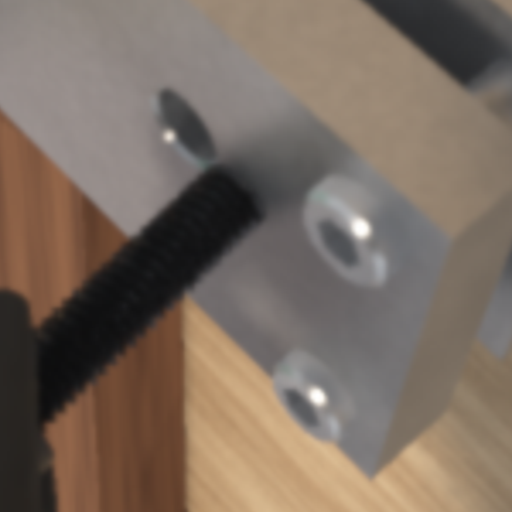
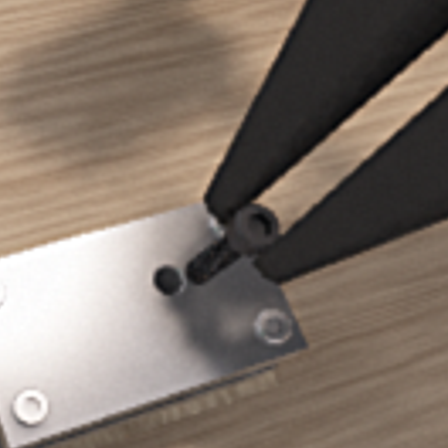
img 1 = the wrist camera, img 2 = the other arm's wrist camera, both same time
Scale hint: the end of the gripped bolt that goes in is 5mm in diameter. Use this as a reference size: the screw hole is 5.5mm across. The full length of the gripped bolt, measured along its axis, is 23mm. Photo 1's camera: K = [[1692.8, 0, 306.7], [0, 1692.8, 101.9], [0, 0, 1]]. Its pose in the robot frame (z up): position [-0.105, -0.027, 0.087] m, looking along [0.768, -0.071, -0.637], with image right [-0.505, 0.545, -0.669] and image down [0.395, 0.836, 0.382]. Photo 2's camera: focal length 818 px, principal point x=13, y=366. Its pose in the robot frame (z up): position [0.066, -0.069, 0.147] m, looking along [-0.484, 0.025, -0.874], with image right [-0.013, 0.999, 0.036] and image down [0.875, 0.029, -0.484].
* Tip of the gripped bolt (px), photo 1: x=238, y=192
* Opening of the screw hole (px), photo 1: x=183, y=128
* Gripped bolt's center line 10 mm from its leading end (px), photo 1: x=121, y=302
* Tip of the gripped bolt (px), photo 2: x=196, y=272
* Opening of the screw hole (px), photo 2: x=168, y=280
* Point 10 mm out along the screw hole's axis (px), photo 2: x=186, y=258
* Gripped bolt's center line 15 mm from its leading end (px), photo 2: x=235, y=243
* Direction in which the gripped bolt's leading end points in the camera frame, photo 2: [-0.22, 0.22, 0.95]
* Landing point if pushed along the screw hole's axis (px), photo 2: x=196, y=273
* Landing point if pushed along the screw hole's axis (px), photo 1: x=242, y=188
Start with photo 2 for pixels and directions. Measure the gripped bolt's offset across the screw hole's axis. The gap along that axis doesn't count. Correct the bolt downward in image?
Yes
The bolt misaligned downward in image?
No
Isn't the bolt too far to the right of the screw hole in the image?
Yes
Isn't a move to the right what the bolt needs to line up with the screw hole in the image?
No
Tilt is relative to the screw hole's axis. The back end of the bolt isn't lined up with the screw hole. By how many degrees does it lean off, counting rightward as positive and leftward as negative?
+6°
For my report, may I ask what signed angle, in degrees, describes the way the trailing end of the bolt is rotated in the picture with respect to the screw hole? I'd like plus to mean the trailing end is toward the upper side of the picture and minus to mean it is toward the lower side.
-3°
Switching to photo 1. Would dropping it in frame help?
No
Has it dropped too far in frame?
Yes
